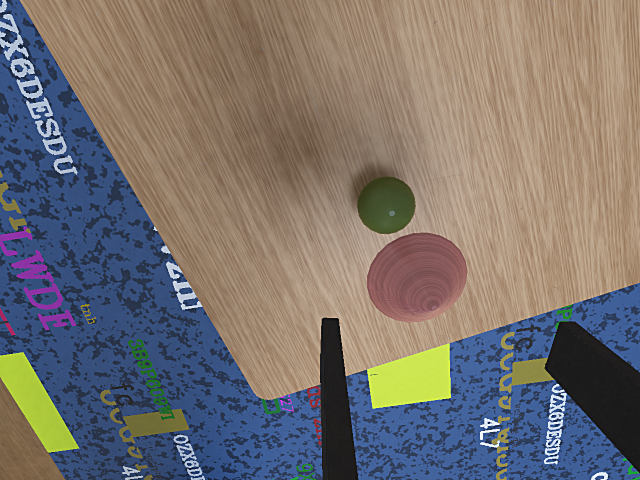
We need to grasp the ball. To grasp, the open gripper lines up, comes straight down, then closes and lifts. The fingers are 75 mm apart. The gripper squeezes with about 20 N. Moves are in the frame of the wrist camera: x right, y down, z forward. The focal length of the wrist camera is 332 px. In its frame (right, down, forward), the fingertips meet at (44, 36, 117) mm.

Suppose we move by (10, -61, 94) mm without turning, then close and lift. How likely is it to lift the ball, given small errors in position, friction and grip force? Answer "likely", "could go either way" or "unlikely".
could go either way

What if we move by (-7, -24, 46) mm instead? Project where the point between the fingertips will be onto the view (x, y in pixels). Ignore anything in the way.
(395, 263)

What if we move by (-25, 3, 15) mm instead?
(368, 338)

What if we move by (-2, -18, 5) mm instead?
(432, 289)

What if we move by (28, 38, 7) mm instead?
(511, 438)

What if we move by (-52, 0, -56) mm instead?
(276, 434)

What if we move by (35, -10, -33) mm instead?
(631, 344)

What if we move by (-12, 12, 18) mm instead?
(398, 357)
